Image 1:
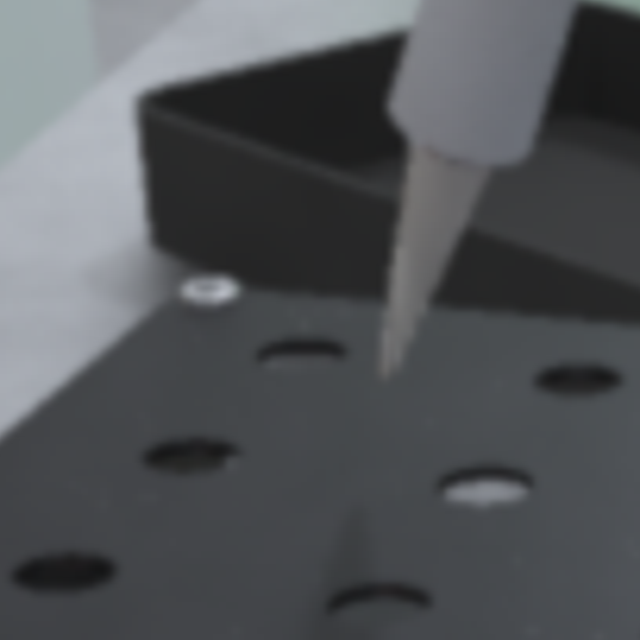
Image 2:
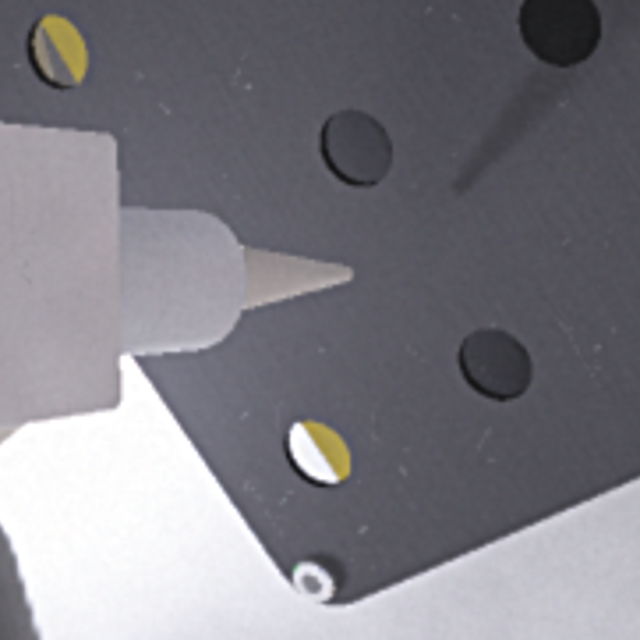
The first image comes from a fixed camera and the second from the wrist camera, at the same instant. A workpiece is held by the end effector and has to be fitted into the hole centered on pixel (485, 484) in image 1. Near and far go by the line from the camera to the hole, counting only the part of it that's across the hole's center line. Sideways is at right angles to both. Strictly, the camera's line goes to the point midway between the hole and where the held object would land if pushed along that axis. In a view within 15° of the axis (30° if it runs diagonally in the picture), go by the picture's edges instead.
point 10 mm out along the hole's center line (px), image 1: [479, 387]
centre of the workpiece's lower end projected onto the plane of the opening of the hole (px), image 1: [392, 458]
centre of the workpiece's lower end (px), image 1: [386, 373]
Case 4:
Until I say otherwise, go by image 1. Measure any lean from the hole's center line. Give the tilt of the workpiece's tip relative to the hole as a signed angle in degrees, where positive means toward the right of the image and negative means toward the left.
-17°
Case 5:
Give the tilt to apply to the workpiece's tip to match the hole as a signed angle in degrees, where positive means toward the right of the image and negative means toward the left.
+17°
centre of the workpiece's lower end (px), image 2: [346, 273]
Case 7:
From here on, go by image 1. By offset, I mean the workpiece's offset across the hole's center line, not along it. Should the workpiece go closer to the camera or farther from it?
Closer
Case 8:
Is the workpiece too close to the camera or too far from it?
Too far
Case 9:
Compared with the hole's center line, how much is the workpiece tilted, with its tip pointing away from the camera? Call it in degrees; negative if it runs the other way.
14
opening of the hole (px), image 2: [355, 148]
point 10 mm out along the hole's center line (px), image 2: [316, 178]
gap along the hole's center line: 8.9 mm
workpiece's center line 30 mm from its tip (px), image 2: [184, 280]
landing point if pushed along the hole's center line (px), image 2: [380, 244]
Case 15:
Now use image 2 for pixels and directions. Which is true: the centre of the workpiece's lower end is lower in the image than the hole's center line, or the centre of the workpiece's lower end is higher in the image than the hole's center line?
lower
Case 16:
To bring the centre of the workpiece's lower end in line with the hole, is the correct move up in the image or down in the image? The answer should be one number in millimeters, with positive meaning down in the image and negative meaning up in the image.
-10.2
